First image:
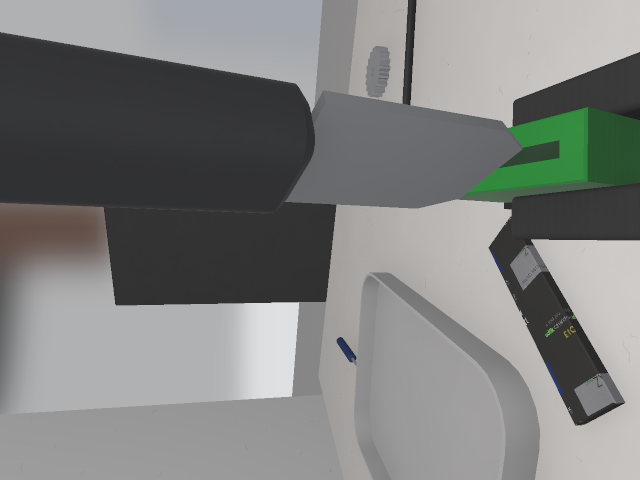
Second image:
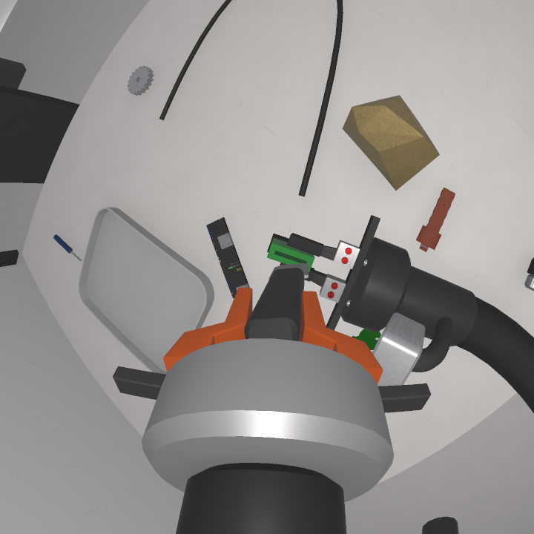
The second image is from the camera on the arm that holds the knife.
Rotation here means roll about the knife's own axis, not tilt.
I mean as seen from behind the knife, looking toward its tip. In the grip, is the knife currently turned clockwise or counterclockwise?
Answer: counterclockwise
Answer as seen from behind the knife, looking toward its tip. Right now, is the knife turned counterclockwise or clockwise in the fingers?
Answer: counterclockwise
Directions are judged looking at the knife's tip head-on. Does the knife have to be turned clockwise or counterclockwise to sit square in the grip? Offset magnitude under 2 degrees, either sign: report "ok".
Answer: counterclockwise
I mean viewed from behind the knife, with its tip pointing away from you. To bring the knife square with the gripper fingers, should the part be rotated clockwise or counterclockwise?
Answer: clockwise
